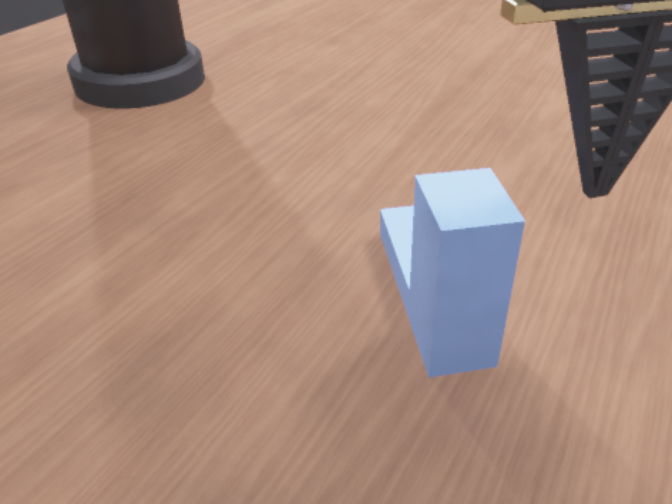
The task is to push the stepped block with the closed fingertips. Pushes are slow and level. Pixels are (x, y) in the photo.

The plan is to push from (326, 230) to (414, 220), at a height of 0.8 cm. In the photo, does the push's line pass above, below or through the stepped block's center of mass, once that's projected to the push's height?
Above it

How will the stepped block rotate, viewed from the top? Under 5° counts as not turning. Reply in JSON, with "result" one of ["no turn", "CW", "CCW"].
{"result": "CW"}
